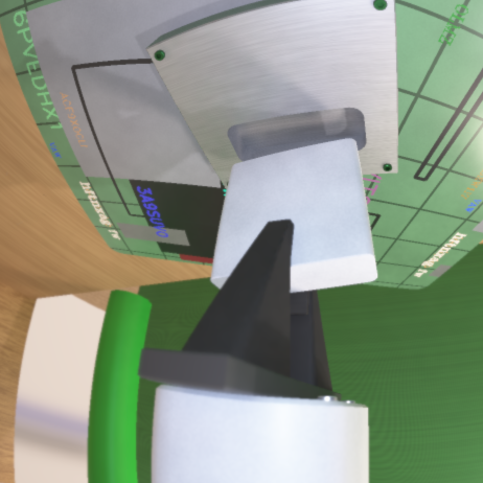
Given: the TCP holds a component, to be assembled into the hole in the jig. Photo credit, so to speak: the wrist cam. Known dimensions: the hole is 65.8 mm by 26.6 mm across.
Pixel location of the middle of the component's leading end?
(295, 165)
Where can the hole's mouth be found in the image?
(295, 136)
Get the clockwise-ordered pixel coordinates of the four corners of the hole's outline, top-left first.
(223, 127), (363, 106), (367, 150), (242, 165)
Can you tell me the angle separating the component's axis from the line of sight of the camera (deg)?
42°
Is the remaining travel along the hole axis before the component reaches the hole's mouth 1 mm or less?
No
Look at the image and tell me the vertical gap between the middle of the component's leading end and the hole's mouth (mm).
11 mm
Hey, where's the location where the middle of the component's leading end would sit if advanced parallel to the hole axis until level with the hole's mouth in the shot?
(297, 150)
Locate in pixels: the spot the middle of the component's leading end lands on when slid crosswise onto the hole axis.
(293, 152)
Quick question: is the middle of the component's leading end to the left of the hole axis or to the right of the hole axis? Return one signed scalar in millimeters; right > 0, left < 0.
2
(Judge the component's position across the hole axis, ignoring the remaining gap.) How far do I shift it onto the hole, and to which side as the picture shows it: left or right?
2 mm to the left
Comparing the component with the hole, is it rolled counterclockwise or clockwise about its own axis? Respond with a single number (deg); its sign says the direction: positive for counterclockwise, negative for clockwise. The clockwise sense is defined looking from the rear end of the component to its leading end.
3
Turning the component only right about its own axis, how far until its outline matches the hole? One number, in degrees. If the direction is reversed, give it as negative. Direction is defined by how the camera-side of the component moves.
3
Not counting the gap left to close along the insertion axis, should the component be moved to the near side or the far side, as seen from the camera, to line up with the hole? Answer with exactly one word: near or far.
near
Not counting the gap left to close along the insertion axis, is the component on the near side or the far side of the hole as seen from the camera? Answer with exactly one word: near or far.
far
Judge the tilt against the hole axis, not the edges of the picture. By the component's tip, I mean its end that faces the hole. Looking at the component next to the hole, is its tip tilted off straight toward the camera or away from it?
Its tip is tilted off away from the camera.
